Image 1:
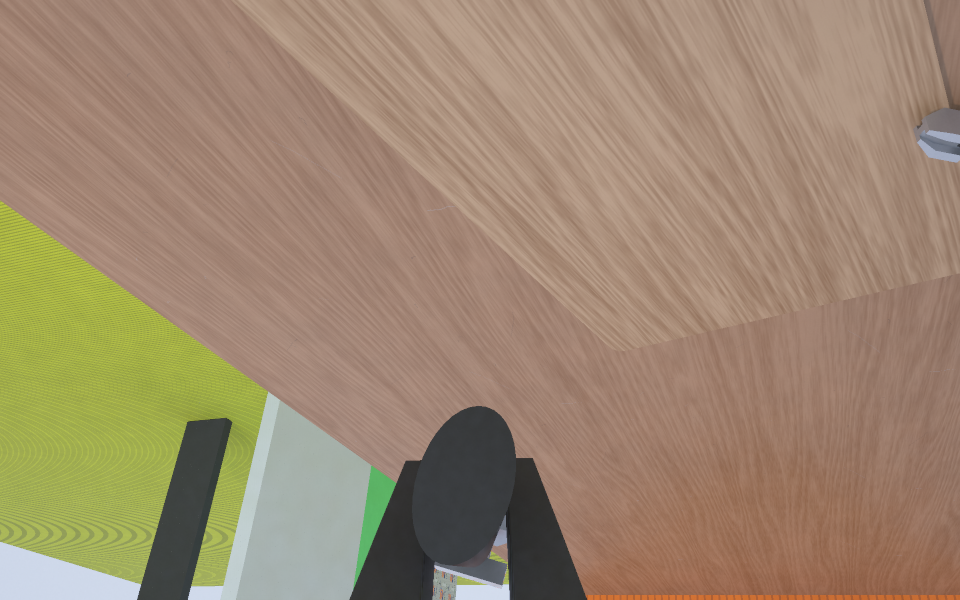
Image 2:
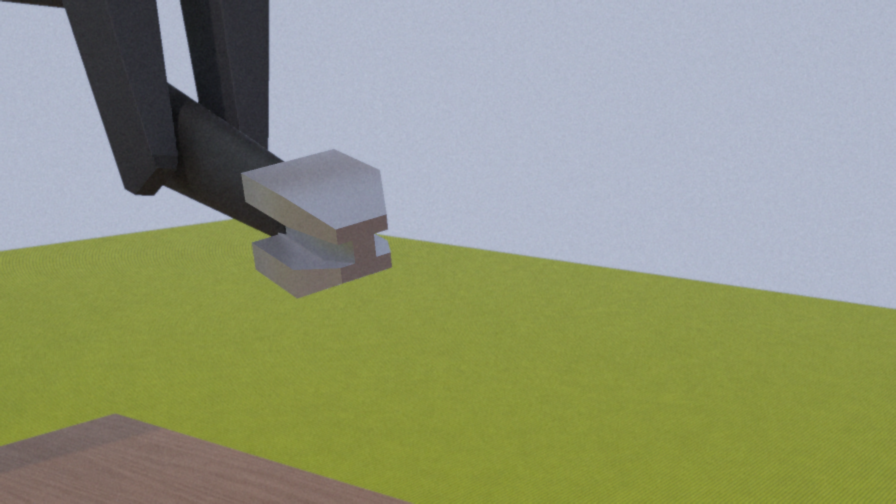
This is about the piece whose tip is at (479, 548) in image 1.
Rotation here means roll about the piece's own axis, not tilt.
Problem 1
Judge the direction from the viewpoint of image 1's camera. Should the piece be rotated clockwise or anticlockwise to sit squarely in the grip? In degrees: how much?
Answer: 17° anticlockwise
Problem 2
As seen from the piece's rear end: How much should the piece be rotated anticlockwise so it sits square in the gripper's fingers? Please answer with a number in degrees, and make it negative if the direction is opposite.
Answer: +17
